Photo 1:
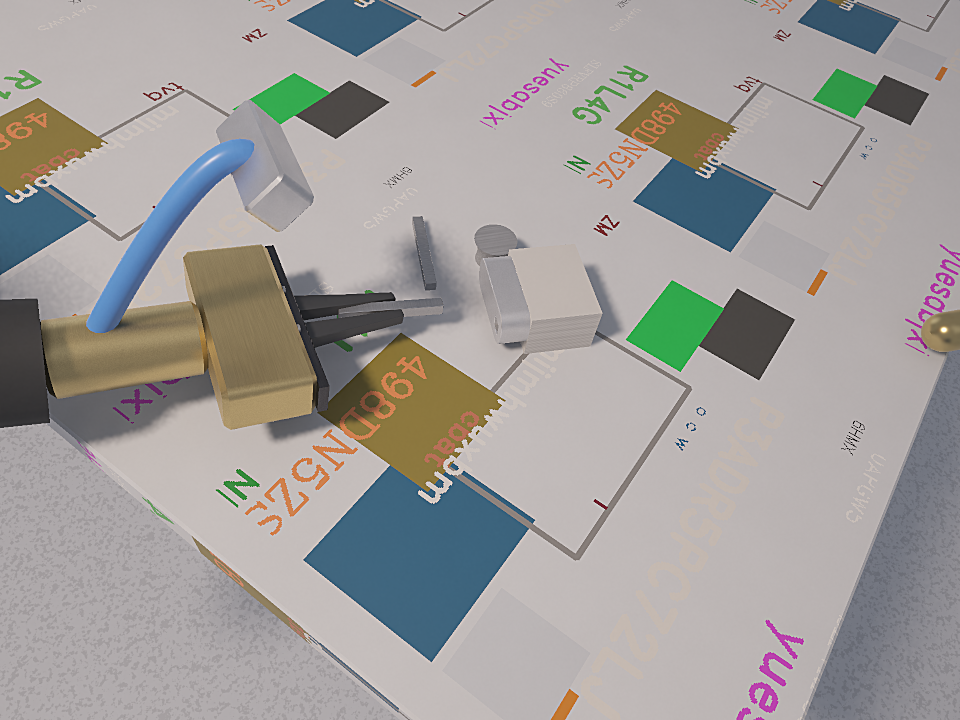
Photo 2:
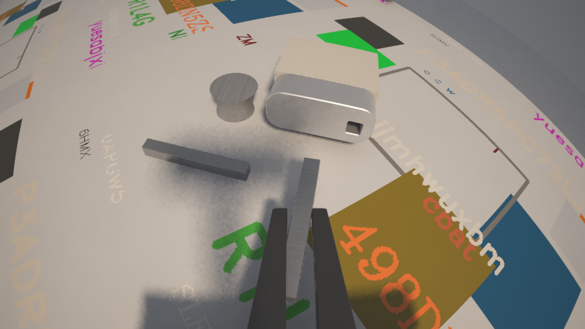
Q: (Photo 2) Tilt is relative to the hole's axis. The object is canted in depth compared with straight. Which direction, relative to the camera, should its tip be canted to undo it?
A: Toward the camera
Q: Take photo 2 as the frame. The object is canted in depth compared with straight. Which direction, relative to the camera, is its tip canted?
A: Away from the camera
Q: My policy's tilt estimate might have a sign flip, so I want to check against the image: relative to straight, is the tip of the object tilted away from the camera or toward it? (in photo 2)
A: The tip is tilted away from the camera.
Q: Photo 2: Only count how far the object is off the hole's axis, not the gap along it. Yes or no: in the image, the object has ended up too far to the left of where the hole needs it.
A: Yes
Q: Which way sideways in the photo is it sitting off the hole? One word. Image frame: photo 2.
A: left
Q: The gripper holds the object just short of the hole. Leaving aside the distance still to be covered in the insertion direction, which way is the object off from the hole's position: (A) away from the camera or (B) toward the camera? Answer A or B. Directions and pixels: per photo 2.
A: B
